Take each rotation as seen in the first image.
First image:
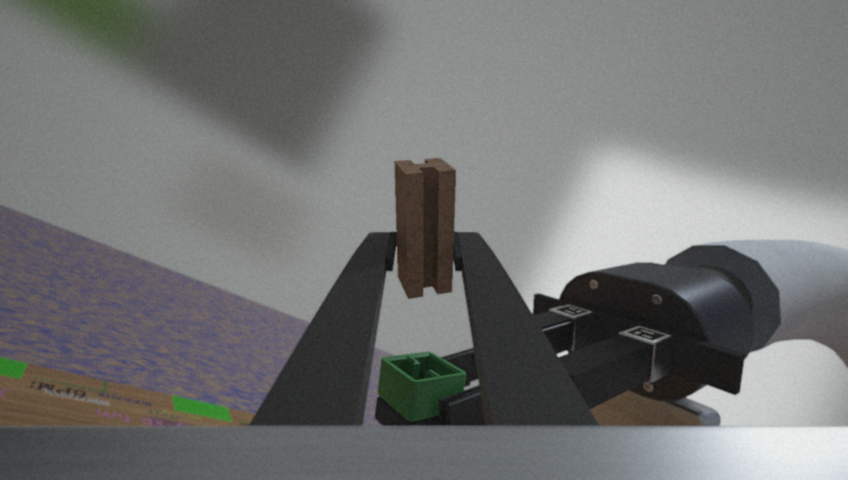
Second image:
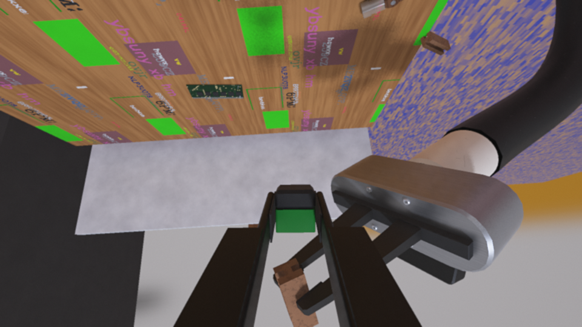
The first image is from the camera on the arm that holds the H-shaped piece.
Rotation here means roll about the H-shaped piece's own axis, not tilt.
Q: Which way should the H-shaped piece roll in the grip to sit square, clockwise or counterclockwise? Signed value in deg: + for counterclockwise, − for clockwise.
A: -16
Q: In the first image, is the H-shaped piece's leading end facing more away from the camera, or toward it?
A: away
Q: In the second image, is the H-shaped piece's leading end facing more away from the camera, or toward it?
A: toward
